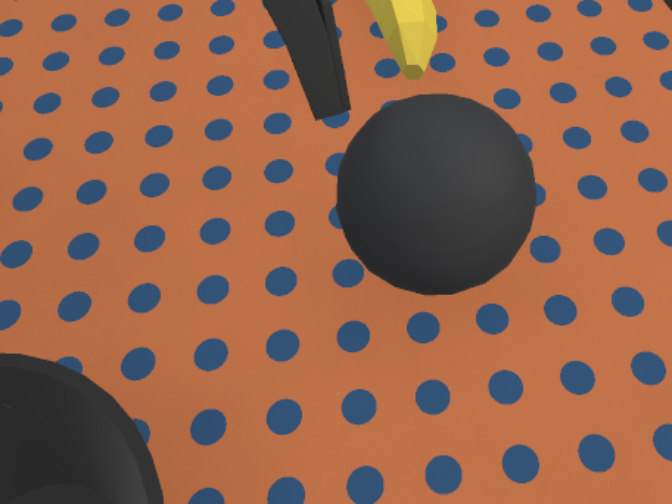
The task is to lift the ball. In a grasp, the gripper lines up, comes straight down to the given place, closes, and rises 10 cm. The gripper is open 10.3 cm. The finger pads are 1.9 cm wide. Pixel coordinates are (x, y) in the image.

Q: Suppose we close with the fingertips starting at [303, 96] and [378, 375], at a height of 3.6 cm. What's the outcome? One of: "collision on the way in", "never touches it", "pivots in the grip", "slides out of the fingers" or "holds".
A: slides out of the fingers
